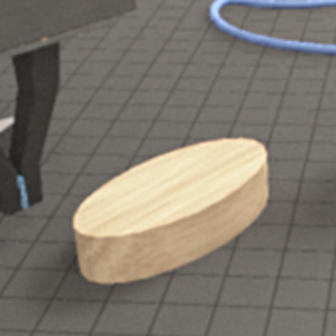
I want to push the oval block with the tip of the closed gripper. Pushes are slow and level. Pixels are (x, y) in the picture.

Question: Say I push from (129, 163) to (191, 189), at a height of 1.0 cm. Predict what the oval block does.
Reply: It slides, and turns clockwise by about 15° (seen from above).
